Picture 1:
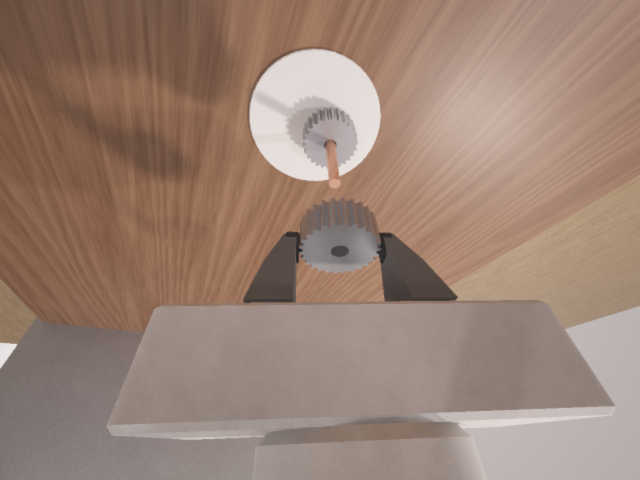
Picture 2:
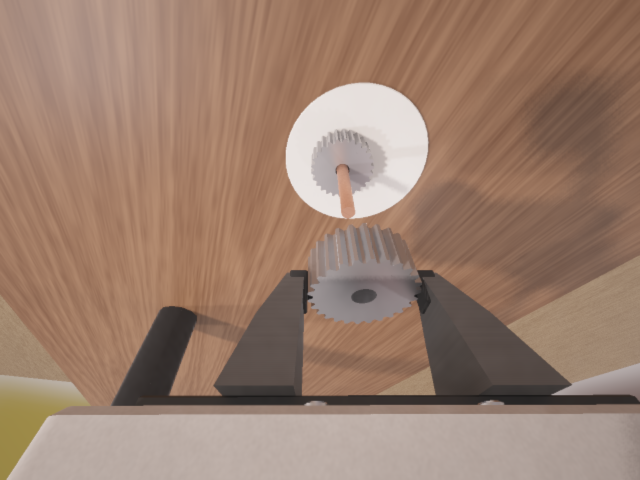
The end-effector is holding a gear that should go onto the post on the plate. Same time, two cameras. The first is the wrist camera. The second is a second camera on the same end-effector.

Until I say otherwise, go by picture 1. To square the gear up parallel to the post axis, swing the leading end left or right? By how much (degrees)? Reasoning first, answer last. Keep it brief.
Leading end at [337, 226]
10 mm back along its center line: [338, 240]
If it were straight, that would be at [339, 240]
The difference has a component of 0.4 px left
At about 1.91 px/mm, that's 0.4 / 1.91 = 0.2 mm
Its back end leans asin(0.2 / 10) = 1° that way, so its leading end points right
=> left, 1°
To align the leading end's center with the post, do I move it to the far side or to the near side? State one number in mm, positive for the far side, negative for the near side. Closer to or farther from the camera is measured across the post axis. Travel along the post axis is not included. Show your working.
Picture 1: leading end at [337, 226], post at [334, 183]
Picture 2: leading end at [357, 261], post at [348, 212]
Let g be the gap along the axis, d the offset away from picture 1's camera, and s the offset to the right in picture 1
s ≈ -1.0 mm
In picture 1 it looks 23.2 mm out along the axis: 0.62 g + 0.79 d = 23.2
In picture 2 it looks 20.6 mm out along the axis: 0.61 g - 0.79 d - 0.01 s = 20.6
Solving: g = 35.6 mm, d = 1.4 mm
=> -1.4
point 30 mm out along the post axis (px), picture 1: [338, 217]
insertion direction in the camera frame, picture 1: [-0.03, -0.77, 0.64]
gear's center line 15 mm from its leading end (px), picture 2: [363, 291]
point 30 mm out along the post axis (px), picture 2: [354, 254]
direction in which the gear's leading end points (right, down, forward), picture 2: [-0.03, -0.69, 0.72]
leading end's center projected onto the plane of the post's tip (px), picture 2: [349, 210]
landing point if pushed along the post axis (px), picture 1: [333, 185]
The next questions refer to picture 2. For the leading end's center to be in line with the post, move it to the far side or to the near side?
far side
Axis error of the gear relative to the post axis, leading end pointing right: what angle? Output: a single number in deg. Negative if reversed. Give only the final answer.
-1
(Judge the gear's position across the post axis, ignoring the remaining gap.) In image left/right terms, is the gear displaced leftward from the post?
No
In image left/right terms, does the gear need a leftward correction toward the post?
Yes
